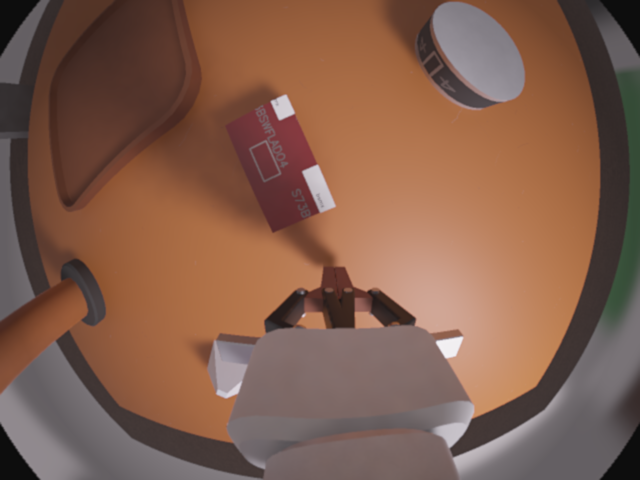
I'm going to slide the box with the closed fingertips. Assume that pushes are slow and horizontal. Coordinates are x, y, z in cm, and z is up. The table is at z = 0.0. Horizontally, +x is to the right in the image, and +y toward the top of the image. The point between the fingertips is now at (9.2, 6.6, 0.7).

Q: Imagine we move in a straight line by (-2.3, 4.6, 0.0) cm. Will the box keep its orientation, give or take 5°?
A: Yes.
